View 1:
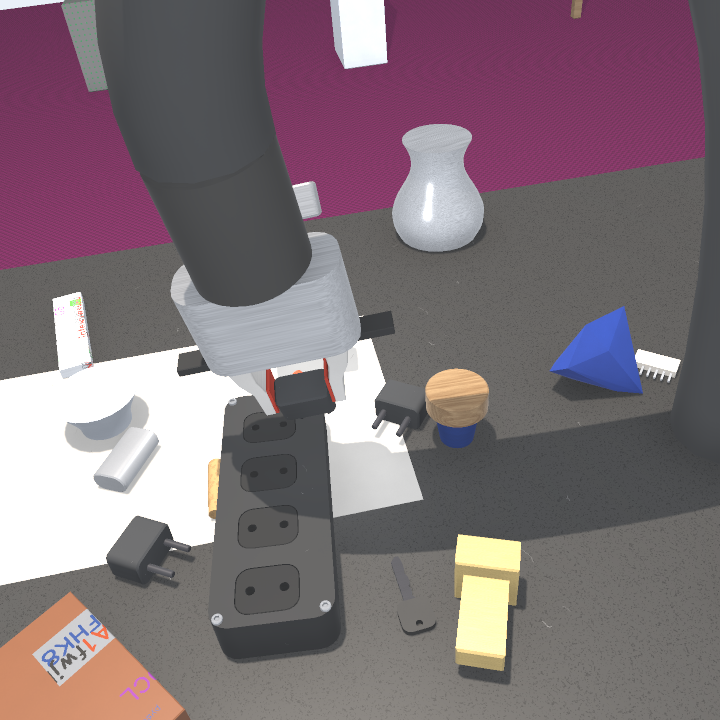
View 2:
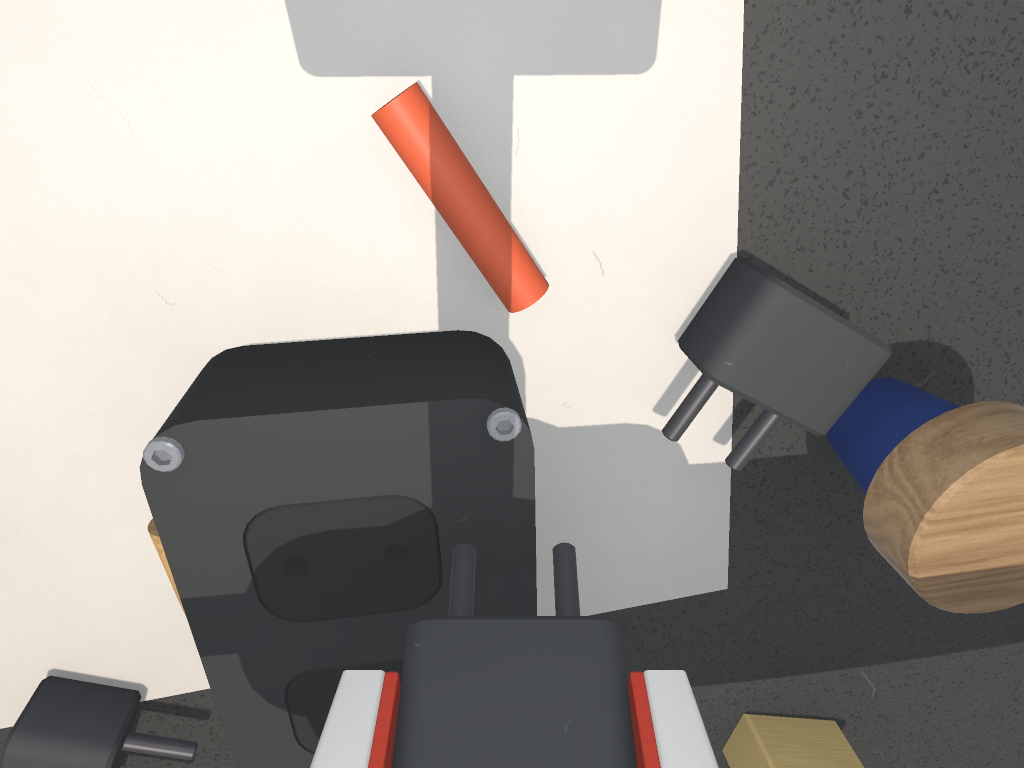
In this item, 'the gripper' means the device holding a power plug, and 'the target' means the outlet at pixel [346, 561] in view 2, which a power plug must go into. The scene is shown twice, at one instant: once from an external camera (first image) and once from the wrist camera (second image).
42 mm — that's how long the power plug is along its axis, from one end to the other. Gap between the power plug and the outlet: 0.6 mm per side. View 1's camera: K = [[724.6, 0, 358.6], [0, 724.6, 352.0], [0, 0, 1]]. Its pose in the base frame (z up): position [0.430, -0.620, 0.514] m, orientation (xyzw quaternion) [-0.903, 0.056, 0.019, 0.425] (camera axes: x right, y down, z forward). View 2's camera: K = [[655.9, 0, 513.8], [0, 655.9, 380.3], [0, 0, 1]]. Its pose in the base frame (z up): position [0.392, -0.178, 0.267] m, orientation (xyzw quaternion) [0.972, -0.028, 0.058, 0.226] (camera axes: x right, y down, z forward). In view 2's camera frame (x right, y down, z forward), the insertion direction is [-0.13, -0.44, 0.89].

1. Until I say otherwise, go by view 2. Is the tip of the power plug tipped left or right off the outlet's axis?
Right
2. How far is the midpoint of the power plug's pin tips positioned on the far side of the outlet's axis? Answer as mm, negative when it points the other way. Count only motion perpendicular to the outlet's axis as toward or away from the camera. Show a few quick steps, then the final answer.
View 2: tip at (514, 547), outlet at (346, 561)
View 1: tip at (315, 413), outlet at (269, 425)
Let g be the gap along the axis, d the offset away from view 2's camera, and s the offset to the right in view 2
s ≈ 32.0 mm
In view 2 it looks -5.3 mm out along the axis: 0.66 g + 0.74 d - 0.13 s = -5.3
In view 1 it looks 0.7 mm out along the axis: 0.72 g - 0.68 d - 0.16 s = 0.7
Solving: g = 3.6 mm, d = -4.7 mm
=> -4.7
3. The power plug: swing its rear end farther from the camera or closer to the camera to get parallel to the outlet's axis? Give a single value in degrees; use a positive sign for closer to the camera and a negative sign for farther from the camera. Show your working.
Tip at (514, 547)
30 mm back along its center line: (514, 715)
If it were straight, that would be at (539, 678)
The difference has a component of 46.2 px farther from the camera
At about 4.46 px/mm, that's 46.2 / 4.46 = 10.4 mm
Its rear end leans asin(10.4 / 30) = 20° that way, so its tip points closer to the camera
=> 20
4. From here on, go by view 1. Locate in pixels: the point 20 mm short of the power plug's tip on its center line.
(308, 401)
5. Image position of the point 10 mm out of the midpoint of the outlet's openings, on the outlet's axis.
(267, 415)
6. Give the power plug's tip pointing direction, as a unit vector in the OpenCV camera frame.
[0.17, 0.49, 0.86]
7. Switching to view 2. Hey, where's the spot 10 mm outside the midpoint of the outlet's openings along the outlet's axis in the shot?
(340, 599)
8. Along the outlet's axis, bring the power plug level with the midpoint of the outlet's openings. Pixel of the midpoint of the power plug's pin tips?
(511, 534)
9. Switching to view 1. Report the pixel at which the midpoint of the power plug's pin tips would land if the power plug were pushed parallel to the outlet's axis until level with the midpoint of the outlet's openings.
(316, 417)
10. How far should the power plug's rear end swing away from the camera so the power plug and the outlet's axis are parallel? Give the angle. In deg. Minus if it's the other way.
19
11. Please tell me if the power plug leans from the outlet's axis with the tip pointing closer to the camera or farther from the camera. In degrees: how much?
19° farther
